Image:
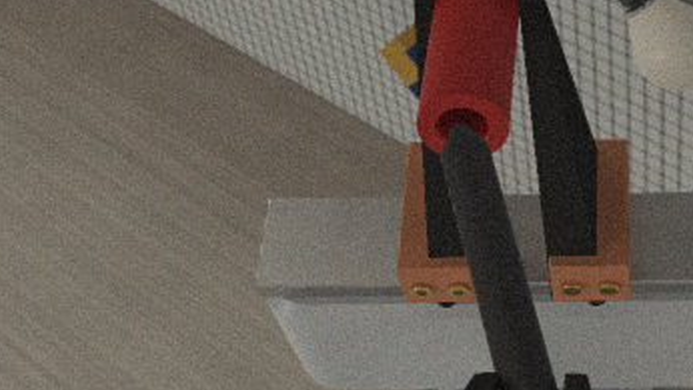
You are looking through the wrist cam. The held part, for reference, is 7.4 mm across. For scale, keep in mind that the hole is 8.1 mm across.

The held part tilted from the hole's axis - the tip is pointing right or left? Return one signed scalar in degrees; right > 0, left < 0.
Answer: -18

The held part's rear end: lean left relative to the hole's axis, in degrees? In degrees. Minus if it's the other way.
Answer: -18

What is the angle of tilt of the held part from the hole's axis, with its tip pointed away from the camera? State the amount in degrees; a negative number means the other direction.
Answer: -6

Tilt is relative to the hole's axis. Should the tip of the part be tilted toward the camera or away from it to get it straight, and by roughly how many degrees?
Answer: Away from the camera, 6°

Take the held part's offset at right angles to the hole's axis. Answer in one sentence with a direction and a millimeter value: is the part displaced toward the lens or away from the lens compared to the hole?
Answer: It is displaced 8.4 mm toward the lens.

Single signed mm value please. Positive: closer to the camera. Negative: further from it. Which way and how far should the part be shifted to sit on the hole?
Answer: -8.4
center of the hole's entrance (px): x=462, y=127
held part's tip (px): x=458, y=129
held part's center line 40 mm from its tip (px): x=522, y=365
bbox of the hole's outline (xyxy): [437, 109, 488, 145]
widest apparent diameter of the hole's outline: 51 px
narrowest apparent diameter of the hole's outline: 35 px
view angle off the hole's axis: 46 degrees
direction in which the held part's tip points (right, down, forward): [-0.27, -0.75, 0.60]
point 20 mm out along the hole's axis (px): x=450, y=223
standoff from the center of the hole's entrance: 8.6 mm
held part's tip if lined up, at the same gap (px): x=457, y=167
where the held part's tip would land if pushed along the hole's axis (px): x=463, y=89
